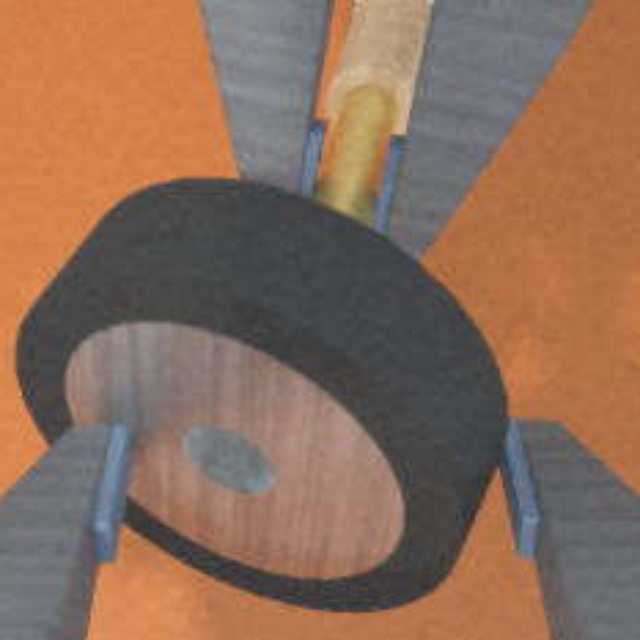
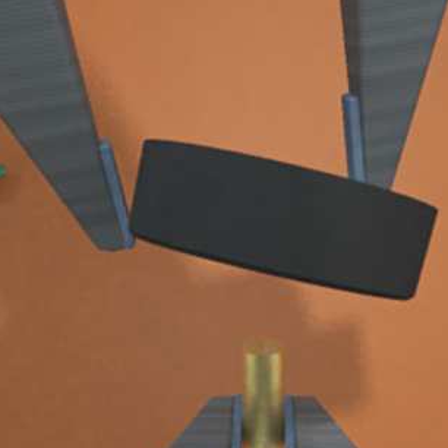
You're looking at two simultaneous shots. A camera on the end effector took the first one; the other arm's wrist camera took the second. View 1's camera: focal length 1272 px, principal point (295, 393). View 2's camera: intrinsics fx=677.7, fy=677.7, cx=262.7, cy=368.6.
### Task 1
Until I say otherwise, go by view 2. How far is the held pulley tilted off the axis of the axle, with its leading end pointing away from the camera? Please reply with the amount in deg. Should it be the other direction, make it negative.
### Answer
-12
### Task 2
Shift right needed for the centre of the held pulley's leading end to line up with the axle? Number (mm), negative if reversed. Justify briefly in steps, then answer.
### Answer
Leading end at (271, 266), axle at (263, 346)
Gap along the axis ≈ 13.0 mm
Pushed straight on, it lands at (270, 344)
Its miss has a component of 7.7 px right
Scale that way ≈ 6.18 px/mm
Offset = 7.7 / 6.18 = 1.2 mm
Final answer: -1.2
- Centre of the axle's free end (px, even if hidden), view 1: (324, 278)
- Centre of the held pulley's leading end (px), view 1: (289, 359)
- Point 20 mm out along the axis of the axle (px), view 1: (291, 399)
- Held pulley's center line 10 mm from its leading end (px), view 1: (245, 433)
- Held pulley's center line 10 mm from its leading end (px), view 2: (286, 201)
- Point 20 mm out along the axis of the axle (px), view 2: (263, 222)
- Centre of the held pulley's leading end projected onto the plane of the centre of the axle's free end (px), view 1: (311, 283)
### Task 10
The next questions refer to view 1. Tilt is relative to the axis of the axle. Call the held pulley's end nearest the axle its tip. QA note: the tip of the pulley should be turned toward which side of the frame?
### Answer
Left
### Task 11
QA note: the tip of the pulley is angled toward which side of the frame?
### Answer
Right
